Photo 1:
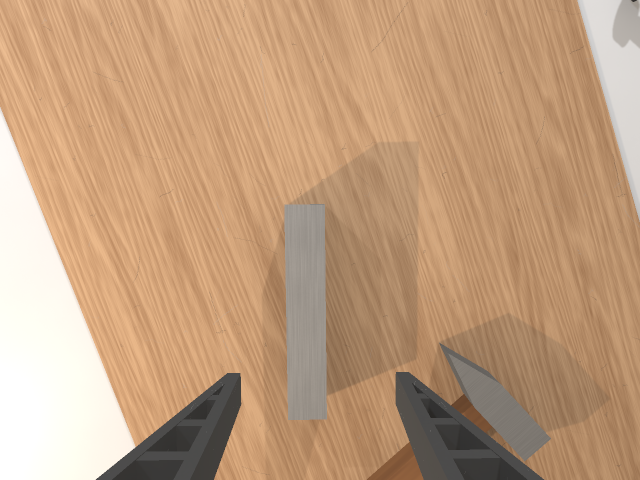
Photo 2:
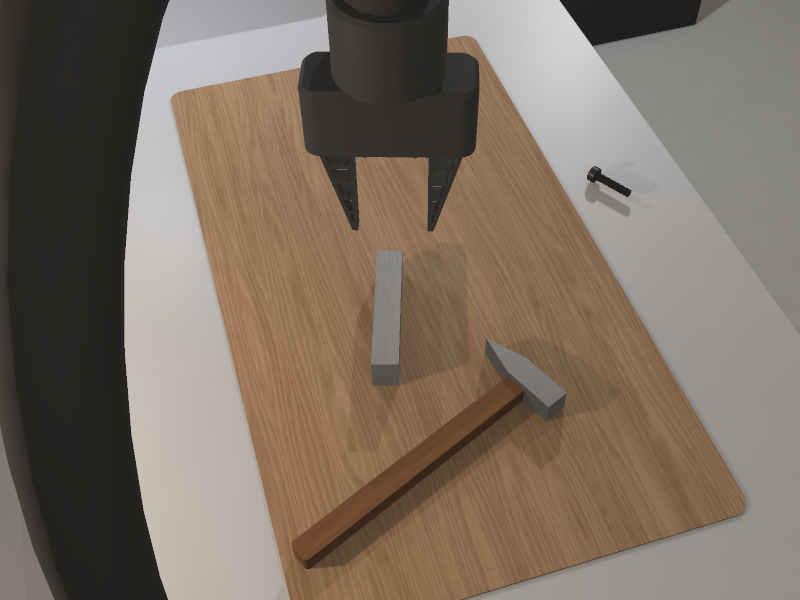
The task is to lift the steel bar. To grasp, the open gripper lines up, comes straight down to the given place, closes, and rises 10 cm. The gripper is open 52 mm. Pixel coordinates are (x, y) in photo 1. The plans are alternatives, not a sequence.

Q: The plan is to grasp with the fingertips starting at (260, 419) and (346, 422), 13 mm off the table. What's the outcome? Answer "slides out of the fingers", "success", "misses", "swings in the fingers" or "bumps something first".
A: misses

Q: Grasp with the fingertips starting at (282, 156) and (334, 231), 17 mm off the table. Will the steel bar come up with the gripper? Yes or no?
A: No

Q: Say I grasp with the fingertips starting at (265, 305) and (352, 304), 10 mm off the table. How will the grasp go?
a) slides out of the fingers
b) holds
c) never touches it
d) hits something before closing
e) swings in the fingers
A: b

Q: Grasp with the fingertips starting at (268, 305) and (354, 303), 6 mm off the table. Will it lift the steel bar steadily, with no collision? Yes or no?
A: Yes

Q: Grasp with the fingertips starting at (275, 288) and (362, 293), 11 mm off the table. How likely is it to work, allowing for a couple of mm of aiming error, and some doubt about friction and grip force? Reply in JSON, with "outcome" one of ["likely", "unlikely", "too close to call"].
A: {"outcome": "likely"}

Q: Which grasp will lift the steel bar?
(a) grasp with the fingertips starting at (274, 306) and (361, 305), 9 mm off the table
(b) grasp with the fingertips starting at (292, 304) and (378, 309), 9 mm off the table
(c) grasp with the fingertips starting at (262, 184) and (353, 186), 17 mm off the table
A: (a)

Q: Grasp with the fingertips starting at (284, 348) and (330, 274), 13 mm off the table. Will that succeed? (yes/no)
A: no

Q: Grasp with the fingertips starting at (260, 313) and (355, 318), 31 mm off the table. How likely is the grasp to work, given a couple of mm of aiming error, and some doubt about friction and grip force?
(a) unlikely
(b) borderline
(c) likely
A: b
